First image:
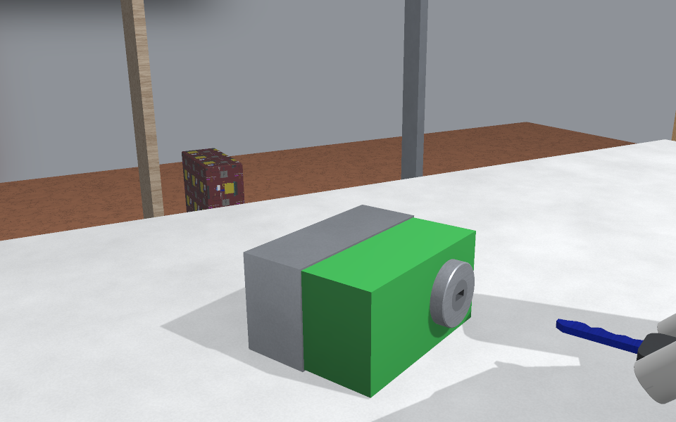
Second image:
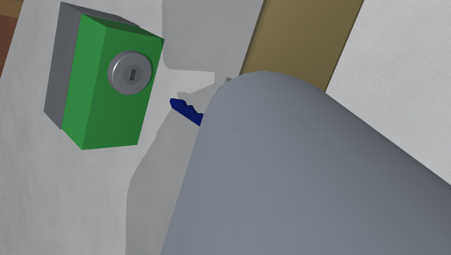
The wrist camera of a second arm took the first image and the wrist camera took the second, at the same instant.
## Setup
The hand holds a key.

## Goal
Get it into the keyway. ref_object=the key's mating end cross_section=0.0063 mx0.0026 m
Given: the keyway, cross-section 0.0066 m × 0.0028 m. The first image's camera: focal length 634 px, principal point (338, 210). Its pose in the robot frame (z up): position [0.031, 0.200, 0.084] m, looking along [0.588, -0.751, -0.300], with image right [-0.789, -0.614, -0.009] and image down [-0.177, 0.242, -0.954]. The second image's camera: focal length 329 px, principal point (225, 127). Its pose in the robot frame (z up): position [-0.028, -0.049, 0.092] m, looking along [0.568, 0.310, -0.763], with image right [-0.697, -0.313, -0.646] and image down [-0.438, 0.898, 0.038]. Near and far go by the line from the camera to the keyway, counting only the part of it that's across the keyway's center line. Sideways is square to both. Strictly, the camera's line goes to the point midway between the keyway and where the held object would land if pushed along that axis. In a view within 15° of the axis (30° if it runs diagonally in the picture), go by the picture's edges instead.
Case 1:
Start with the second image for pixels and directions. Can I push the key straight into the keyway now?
Yes. It's lined up and straight, so guide it straight in.
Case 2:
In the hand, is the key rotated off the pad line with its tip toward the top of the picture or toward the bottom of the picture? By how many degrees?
0.7° up
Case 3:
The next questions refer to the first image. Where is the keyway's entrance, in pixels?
(459, 295)
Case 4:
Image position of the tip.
(557, 323)
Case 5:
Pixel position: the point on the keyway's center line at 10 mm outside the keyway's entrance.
(484, 302)
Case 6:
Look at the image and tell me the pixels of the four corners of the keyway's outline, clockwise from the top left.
(455, 294), (463, 289), (463, 295), (455, 301)
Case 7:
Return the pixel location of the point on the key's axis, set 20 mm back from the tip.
(618, 340)
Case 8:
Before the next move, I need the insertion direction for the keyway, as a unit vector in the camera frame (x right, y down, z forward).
[-0.79, -0.18, 0.59]
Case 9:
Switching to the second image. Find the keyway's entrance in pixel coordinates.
(132, 74)
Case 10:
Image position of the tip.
(171, 99)
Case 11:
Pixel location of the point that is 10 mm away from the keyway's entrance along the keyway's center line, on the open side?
(142, 81)
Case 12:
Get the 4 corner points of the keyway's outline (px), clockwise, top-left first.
(132, 69), (136, 69), (133, 80), (129, 80)
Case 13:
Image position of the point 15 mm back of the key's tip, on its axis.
(190, 112)
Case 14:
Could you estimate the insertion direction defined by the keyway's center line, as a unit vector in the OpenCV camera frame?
[-0.70, -0.44, 0.57]
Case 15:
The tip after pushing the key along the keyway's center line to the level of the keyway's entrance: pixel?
(133, 74)
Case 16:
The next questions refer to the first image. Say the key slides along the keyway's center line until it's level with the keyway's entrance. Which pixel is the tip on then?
(459, 295)
